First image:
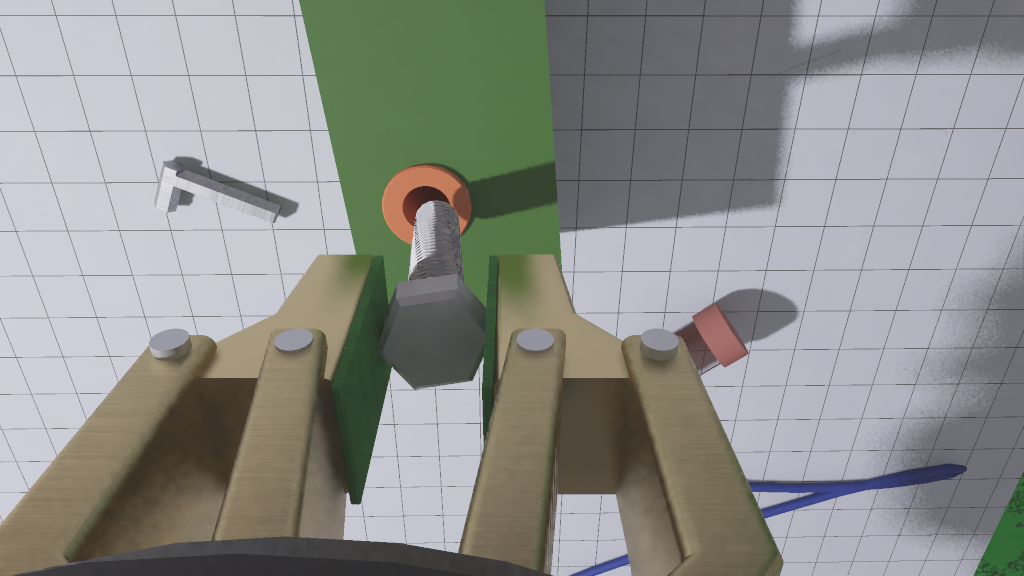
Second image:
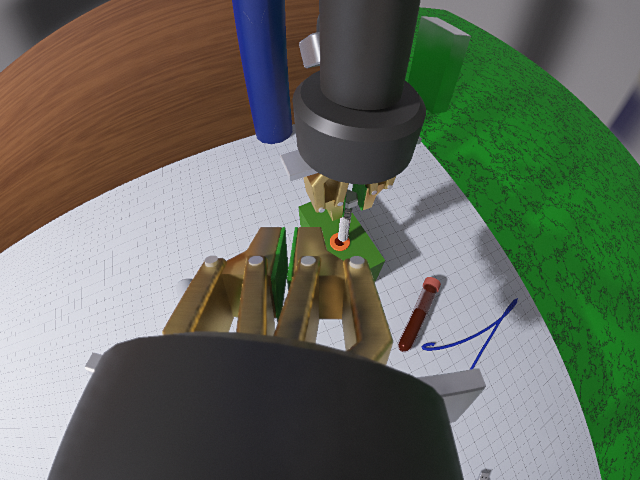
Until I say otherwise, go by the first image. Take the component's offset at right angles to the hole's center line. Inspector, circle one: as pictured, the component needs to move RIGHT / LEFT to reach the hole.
Left
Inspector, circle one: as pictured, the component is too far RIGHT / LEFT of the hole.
Right
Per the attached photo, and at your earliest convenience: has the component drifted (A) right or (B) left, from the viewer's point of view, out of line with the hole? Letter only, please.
A
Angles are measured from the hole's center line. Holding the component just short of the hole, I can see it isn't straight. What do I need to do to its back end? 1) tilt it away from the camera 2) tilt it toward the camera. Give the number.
1
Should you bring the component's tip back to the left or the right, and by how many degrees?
The right, 2°
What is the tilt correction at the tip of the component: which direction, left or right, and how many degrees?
Right, 2°
